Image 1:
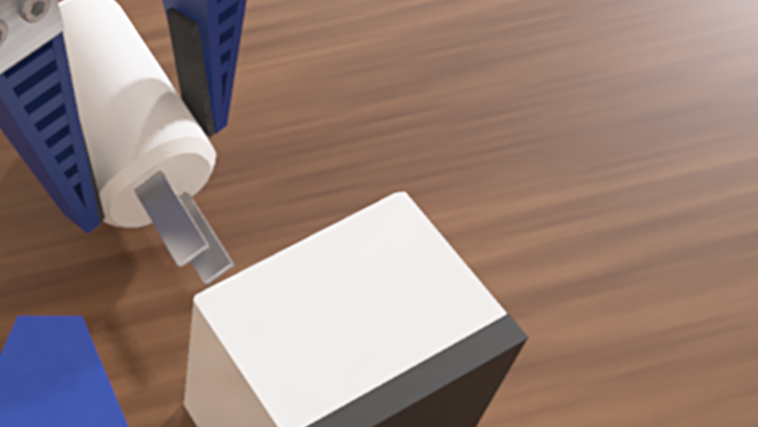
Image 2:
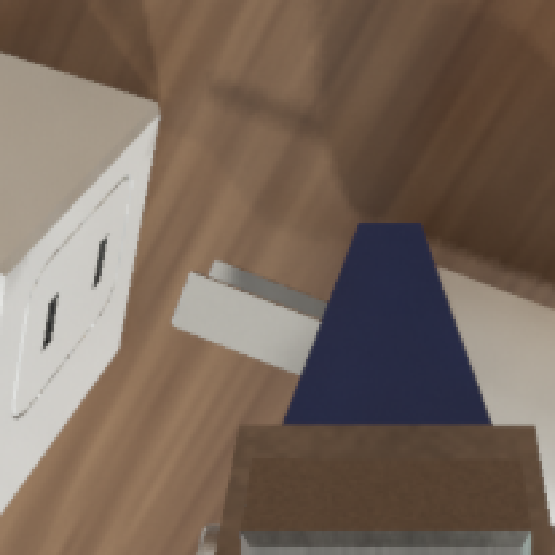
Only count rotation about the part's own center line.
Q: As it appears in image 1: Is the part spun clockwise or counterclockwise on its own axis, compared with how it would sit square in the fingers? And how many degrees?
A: 27° counterclockwise
